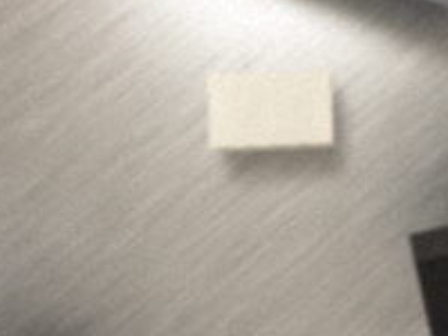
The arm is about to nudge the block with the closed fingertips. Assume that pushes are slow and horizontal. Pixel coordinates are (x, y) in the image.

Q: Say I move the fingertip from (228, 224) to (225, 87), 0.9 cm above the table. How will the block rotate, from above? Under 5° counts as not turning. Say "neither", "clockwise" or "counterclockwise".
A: clockwise
